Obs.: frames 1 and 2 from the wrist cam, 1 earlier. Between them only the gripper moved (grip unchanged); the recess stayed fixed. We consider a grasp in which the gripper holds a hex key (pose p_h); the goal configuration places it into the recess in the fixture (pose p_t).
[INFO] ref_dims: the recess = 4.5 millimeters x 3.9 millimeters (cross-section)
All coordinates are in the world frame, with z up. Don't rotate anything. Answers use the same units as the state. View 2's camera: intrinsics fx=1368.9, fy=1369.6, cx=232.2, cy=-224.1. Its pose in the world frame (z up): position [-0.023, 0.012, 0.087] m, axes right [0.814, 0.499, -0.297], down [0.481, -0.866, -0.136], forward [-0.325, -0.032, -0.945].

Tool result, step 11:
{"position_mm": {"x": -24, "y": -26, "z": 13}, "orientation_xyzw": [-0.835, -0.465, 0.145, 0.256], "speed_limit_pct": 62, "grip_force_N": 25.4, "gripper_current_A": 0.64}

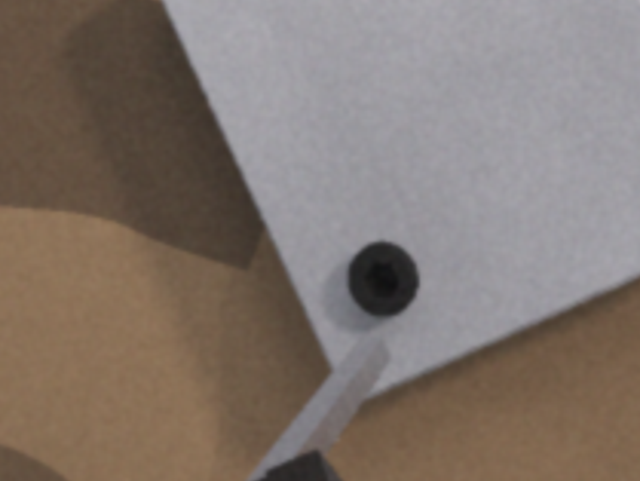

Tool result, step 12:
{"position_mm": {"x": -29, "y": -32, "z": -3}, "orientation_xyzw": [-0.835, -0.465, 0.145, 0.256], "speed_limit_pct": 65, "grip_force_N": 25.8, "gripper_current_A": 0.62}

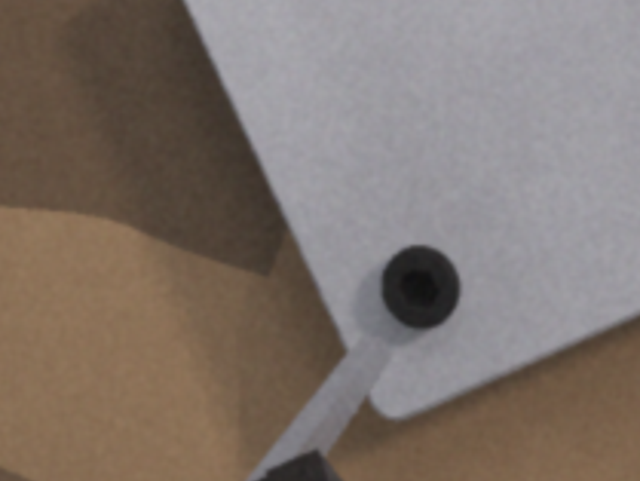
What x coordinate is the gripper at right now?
-29
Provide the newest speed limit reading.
65%
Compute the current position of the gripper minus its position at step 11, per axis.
{"x": -5, "y": -6, "z": -16}
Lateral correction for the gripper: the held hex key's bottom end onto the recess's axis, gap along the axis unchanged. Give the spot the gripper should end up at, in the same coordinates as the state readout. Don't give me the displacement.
{"x": -29, "y": -32, "z": -3}
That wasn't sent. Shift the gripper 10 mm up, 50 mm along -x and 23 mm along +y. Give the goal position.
{"x": -79, "y": -9, "z": 7}
